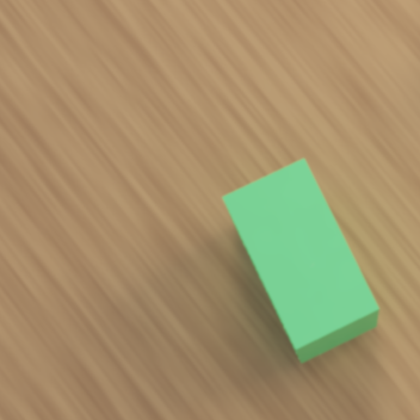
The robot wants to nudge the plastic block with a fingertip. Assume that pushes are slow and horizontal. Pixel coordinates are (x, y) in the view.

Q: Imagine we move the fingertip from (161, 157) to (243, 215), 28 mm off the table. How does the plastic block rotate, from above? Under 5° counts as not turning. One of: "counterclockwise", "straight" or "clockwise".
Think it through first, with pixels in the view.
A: In the view, it goes mostly right.
The center of mass is at (302, 264). Projected to the push's height, it's at (301, 259).
The push's line passes through the center of mass.
Pushing right, through the center of mass, slides it with almost no turn.
Answer: straight
